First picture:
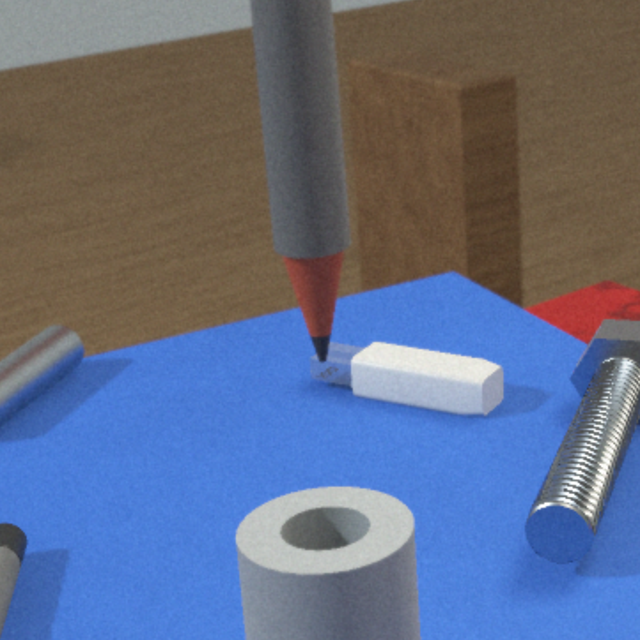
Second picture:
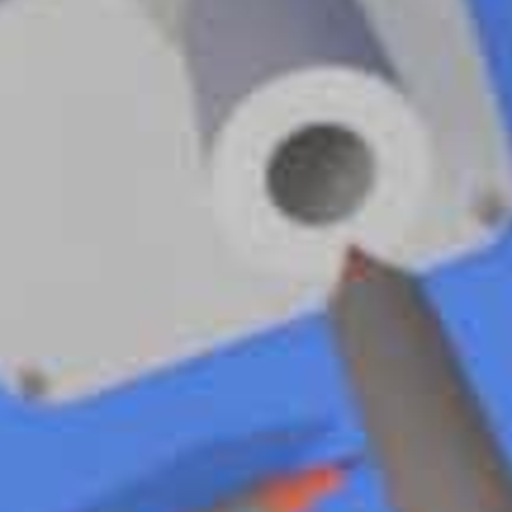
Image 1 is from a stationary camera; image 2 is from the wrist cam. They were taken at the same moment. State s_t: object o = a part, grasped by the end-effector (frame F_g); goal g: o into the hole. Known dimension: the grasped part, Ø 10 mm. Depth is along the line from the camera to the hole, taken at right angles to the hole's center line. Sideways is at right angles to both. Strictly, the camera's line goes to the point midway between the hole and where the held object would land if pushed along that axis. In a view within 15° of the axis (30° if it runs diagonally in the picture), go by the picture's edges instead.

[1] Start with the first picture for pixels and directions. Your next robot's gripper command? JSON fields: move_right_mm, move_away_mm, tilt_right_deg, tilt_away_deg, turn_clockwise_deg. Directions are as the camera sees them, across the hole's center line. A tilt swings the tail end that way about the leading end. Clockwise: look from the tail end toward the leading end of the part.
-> {"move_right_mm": -1.4, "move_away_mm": 0.8, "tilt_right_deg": 1, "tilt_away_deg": 1, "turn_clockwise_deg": 0}
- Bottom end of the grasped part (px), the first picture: [322, 360]
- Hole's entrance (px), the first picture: [325, 528]
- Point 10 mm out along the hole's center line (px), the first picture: [320, 464]
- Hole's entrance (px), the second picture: [320, 175]
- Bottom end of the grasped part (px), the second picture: [350, 246]
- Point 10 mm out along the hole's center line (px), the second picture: [331, 206]
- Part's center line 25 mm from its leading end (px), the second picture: [393, 349]
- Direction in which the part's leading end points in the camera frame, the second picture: [-0.02, -0.51, 0.86]
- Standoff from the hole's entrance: 25.9 mm
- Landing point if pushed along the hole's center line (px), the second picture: [321, 161]
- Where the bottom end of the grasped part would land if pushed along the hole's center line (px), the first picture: [335, 529]
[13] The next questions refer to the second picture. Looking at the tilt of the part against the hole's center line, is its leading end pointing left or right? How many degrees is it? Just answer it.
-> 1 degree left
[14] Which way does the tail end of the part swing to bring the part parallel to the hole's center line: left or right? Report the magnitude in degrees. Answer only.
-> 1 degree left
